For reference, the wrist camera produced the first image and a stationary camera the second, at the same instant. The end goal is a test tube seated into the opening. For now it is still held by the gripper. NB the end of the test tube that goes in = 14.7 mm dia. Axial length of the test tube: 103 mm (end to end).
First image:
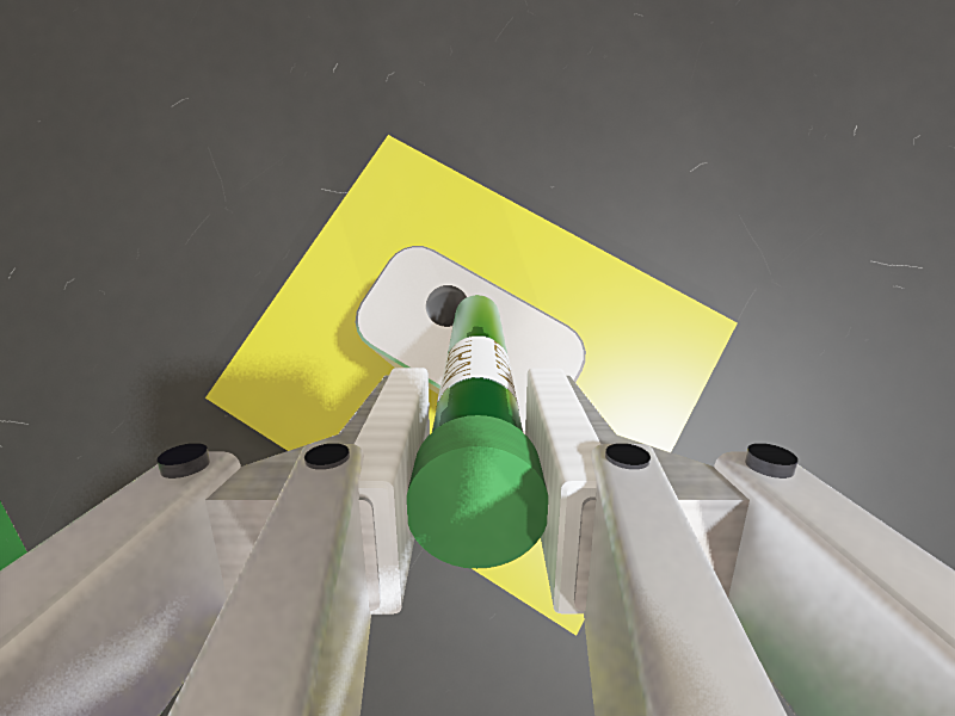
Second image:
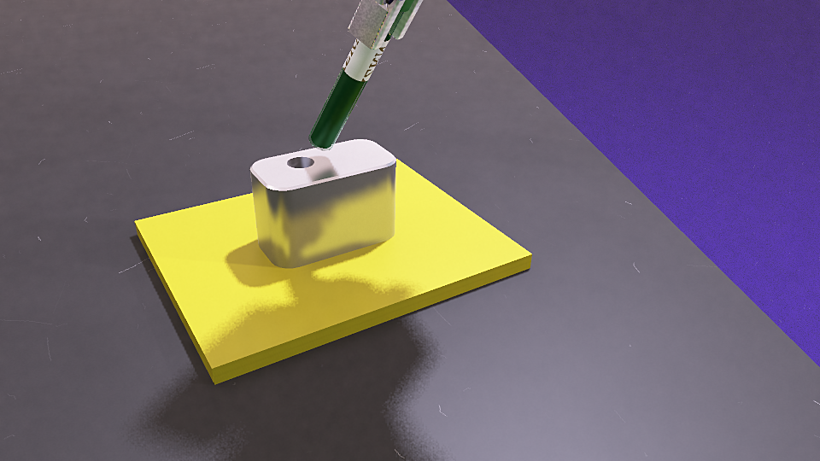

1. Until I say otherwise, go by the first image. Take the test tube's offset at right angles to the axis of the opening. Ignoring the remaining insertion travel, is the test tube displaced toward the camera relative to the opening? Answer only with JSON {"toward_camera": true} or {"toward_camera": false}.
{"toward_camera": true}
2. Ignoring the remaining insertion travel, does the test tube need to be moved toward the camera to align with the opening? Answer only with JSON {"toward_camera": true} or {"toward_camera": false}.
{"toward_camera": false}
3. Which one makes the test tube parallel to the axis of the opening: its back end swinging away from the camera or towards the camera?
away
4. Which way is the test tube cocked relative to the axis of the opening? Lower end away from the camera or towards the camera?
away
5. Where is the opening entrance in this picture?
x=447, y=305
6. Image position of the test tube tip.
x=477, y=316
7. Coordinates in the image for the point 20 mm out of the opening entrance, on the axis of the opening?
x=442, y=287
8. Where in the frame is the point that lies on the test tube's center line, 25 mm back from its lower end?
x=477, y=336
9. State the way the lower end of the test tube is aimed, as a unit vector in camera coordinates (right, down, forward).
[0.00, -0.32, 0.95]
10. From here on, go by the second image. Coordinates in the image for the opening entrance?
x=300, y=162
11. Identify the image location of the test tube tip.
x=320, y=142
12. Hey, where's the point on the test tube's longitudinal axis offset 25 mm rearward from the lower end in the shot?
x=337, y=109
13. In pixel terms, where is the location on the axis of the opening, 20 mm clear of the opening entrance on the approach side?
x=298, y=129
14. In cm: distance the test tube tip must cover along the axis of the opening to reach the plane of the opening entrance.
1.0 cm
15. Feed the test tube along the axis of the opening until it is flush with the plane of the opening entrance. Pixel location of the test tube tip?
x=320, y=157
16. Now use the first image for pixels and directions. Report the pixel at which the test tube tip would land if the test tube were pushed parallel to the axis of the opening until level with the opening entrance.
x=477, y=323
